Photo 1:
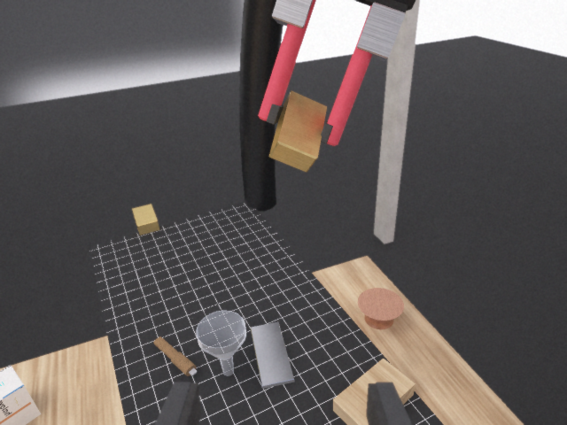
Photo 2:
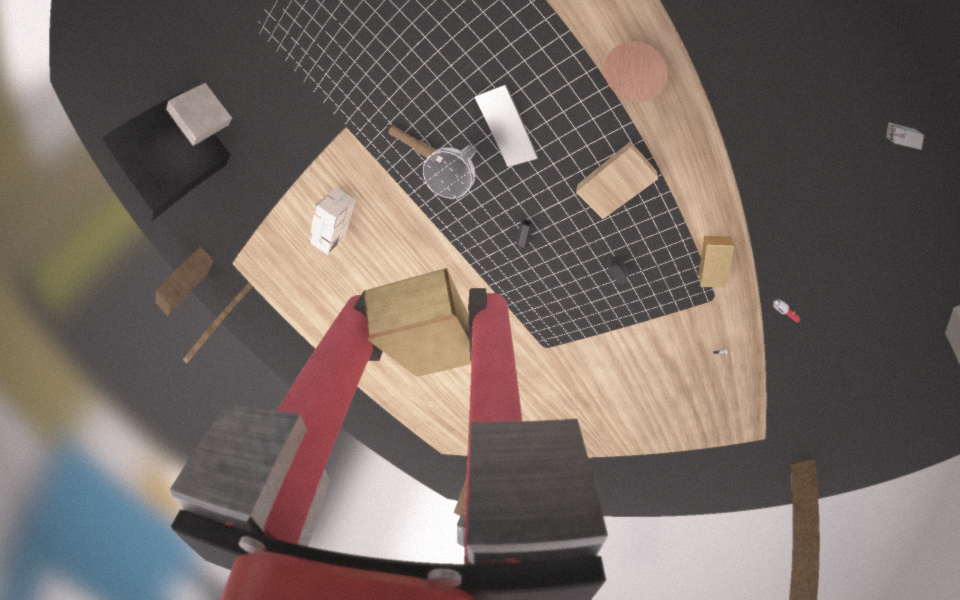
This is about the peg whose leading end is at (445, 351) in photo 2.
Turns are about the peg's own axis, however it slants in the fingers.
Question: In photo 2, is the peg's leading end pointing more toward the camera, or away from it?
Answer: Away

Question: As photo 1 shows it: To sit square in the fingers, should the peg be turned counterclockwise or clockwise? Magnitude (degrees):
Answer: 12 deg counterclockwise

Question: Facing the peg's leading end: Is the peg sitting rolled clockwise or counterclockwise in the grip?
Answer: Clockwise

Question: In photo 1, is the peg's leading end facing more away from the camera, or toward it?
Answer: Toward

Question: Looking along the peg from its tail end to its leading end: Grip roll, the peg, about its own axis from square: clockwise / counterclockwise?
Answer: Counterclockwise
